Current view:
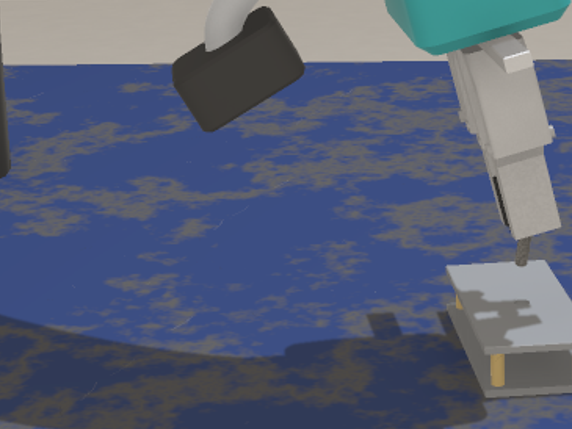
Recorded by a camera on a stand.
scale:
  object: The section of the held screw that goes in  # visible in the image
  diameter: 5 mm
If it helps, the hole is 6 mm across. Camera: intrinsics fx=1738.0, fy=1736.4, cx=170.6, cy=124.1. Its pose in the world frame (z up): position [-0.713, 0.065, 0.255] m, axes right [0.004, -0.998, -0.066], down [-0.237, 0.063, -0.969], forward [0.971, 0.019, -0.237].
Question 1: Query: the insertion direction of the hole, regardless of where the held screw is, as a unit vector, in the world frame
[0.00, 0.00, -1.00]
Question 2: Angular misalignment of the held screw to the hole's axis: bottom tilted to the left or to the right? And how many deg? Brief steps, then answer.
Bottom at [520, 263]
10 mm back along its center line: [524, 241]
If it were straight, that would be at [520, 238]
The difference has a component of 3.9 px to the right
At about 2.66 px/mm, that's 3.9 / 2.66 = 1.5 mm
Its tail end leans asin(1.5 / 10) = 9° that way, so its bottom points to the left
Answer: Left, 9°
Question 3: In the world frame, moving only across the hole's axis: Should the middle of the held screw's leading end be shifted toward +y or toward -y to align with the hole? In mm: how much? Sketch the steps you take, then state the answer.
Move to the right ≈ 0.2 mm, along [-0.18, -0.98, 0.00]
Move further from the camera ≈ 0.5 mm, along [0.98, -0.18, 0.00]
y: 0.2 × -0.98 + 0.5 × -0.18 = -0.3 mm
Answer: -y, 0.3 mm
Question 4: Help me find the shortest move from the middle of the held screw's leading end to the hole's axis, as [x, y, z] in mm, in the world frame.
[0.4, -0.3, 0.0]
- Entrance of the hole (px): [522, 302]
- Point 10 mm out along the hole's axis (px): [521, 277]
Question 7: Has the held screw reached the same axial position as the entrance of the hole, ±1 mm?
No
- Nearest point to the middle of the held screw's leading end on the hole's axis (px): [521, 263]
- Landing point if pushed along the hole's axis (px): [521, 302]
